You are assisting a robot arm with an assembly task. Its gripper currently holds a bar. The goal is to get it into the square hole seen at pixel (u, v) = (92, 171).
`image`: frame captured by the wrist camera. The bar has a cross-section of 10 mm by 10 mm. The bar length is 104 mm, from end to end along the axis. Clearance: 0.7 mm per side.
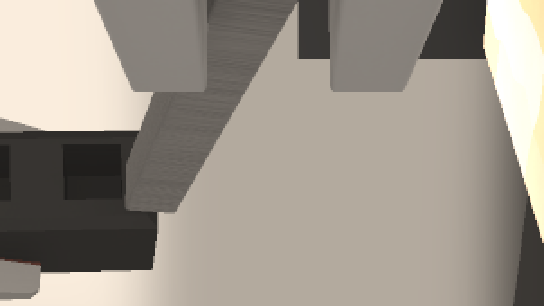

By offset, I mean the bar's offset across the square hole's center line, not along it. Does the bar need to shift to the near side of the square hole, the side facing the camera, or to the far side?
far
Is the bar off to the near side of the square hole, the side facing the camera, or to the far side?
near
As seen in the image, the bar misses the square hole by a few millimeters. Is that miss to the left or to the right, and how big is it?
To the right, 11 mm
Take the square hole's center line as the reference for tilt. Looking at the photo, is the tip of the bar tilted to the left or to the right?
To the left.
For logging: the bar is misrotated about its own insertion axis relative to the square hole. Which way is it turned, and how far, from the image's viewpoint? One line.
clockwise 3.8 degrees
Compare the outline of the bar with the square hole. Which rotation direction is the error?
Clockwise
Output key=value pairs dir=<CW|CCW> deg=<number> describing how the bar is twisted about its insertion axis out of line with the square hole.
dir=CW deg=3.8
